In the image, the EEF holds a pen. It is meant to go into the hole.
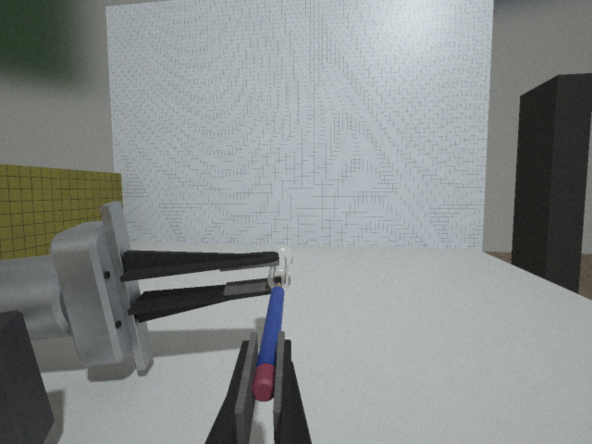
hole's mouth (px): [279, 281]
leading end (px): [279, 283]
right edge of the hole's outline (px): [285, 281]
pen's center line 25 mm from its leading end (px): [277, 297]
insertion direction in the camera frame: [-0.01, -0.23, 0.97]
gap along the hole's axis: 0.6 mm
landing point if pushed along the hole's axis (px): [279, 282]
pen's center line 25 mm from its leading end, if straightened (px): [277, 300]
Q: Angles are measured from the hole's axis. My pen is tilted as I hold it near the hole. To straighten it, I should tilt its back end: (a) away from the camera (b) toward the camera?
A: a
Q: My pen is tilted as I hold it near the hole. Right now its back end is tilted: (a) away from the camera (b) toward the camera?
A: b
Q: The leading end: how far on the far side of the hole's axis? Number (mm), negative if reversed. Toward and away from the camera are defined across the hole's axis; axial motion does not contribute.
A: 1.3
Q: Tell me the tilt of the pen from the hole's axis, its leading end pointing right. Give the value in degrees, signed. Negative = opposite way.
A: 1.0
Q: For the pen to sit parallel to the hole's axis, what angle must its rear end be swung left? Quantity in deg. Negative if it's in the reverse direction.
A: -1.0
